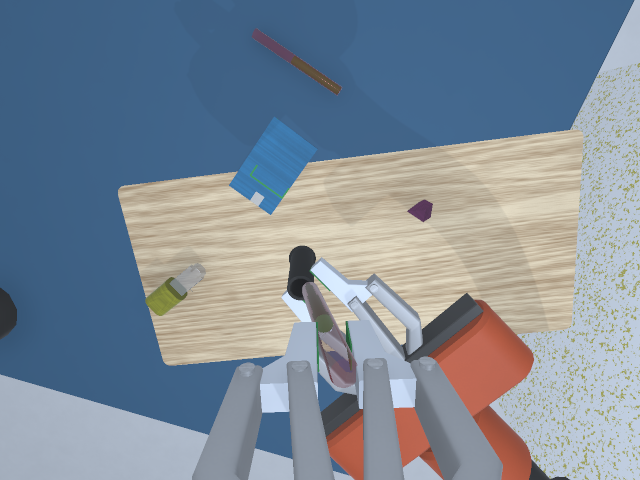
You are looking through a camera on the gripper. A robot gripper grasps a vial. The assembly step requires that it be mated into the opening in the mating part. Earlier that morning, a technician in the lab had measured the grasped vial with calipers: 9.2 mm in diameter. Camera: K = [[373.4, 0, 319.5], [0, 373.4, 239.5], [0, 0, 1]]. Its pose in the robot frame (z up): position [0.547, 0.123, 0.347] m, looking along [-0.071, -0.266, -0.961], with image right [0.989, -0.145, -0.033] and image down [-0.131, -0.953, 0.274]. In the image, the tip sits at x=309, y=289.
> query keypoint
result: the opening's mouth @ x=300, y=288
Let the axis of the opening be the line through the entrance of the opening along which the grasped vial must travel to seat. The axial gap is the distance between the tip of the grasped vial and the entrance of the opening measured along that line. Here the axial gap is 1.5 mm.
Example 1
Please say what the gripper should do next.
Swing the vial's rear end 5.9 degrees left and 11.1 degrees farther from the camera, pivoting on its tip. Shift the vial 5.2 mm left. Then push it straight in.
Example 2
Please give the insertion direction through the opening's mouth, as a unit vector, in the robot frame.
[-0.05, 0.05, -1.00]
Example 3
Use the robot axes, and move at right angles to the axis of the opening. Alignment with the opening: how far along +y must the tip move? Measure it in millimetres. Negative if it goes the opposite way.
0.8
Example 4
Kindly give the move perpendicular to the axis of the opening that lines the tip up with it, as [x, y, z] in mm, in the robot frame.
[-5.1, 0.8, 0.3]
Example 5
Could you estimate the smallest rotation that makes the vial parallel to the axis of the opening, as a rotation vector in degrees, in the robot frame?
[10, -8, -1]
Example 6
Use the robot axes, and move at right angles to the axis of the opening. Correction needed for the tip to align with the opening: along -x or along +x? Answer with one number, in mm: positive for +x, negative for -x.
-5.1
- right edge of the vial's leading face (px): x=317, y=289
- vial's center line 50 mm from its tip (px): x=322, y=320
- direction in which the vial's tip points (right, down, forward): [-0.13, -0.13, 0.98]
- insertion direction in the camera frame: [-0.02, -0.32, 0.95]
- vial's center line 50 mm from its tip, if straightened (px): x=309, y=341
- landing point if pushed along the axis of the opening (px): x=309, y=288
